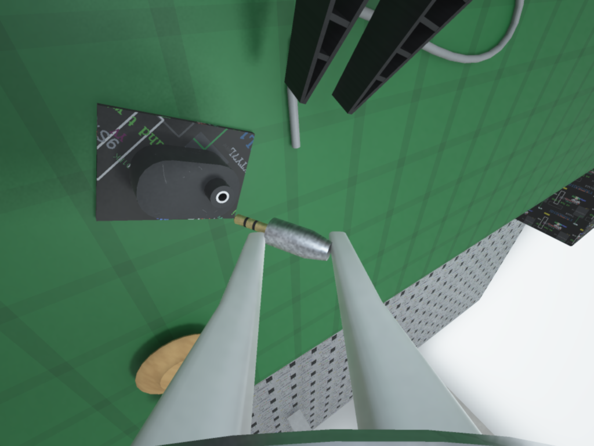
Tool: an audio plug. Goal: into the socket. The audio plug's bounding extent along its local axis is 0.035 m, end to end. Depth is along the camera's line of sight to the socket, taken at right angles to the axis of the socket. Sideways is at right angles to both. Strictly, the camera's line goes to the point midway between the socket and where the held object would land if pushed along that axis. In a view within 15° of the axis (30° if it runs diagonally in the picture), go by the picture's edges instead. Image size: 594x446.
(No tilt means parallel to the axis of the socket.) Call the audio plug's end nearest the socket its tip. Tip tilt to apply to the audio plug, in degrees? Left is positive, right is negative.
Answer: -28°
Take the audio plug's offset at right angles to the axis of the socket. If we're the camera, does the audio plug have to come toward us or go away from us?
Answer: away from us
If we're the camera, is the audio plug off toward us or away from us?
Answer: toward us
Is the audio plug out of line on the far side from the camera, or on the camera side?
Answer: On the camera side, 6.6 mm.
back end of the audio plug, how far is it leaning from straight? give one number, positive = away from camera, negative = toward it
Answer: +16°
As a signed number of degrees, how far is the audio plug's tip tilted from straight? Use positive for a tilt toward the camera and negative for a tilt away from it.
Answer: +16°
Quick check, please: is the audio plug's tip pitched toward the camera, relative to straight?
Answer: Yes
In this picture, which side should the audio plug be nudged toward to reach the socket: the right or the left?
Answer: It should be nudged toward the right.
